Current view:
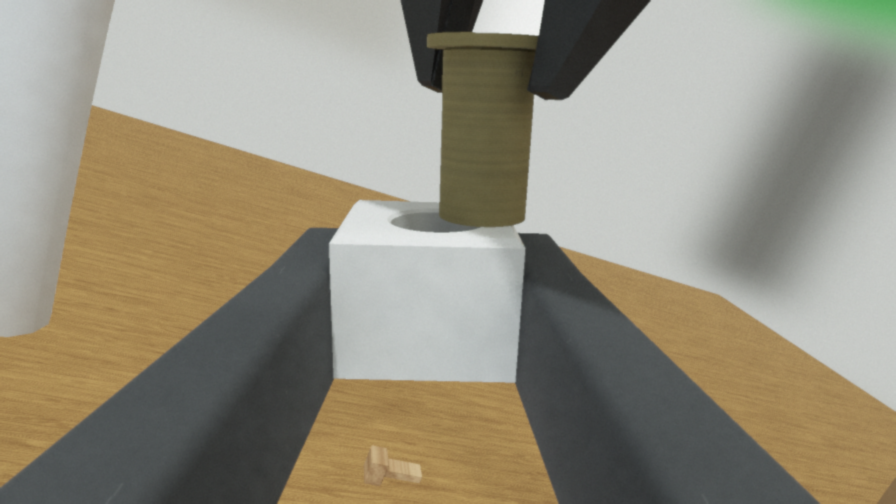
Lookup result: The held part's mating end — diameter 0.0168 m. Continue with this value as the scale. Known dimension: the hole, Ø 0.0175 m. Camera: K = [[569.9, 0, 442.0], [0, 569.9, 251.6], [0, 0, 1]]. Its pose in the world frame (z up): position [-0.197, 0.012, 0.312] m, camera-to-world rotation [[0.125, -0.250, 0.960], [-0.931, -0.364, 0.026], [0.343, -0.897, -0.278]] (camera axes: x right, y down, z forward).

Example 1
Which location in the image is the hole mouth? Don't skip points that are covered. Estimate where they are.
(436, 219)

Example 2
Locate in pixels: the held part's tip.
(481, 216)

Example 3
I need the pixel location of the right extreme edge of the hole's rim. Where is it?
(482, 221)

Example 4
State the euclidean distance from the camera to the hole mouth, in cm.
10.8 cm

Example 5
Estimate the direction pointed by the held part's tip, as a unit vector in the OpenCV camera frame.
[-0.03, 0.95, 0.30]

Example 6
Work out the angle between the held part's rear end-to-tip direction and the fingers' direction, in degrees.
17°

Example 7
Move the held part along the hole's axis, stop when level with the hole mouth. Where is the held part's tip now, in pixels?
(481, 217)

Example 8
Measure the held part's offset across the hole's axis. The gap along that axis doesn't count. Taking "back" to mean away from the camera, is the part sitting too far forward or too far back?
too far back

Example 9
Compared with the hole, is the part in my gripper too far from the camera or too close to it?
It's too far from the camera.

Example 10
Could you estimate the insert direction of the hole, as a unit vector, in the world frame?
[0.04, -0.31, -0.95]

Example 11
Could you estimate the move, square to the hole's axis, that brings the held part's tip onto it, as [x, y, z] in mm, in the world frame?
[-4.3, 7.9, -2.8]

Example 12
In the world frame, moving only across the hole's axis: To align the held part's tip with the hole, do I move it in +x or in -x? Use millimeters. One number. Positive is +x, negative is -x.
-4.3

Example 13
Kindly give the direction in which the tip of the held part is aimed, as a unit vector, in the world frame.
[0.04, -0.31, -0.95]
